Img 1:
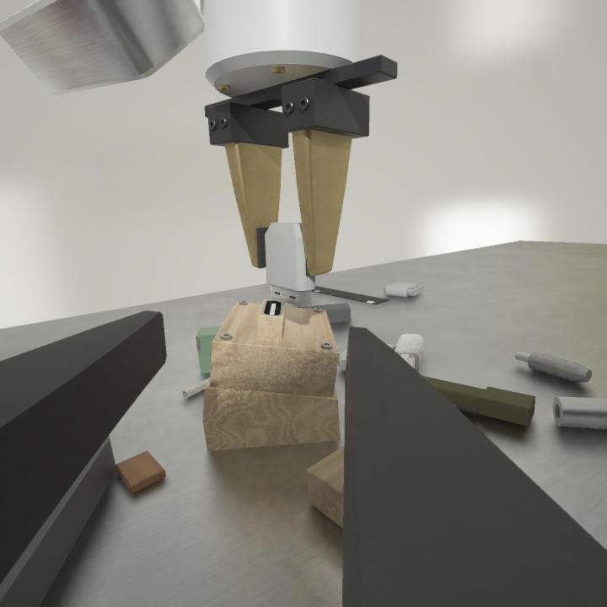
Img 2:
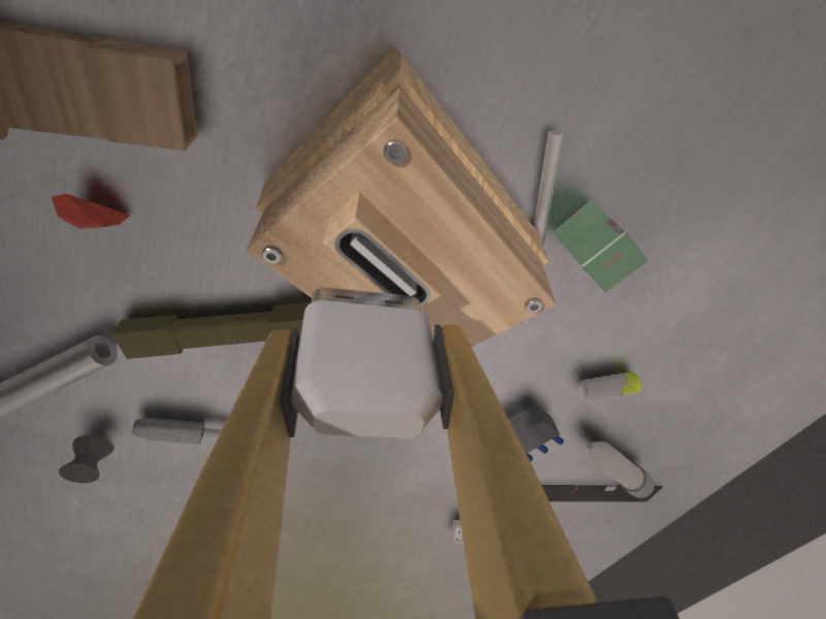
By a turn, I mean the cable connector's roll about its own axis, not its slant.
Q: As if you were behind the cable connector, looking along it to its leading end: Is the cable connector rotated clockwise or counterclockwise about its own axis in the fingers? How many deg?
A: Clockwise, 9.3°

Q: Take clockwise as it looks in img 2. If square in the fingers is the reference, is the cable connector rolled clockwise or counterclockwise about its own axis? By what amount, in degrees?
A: Clockwise, 9.3°
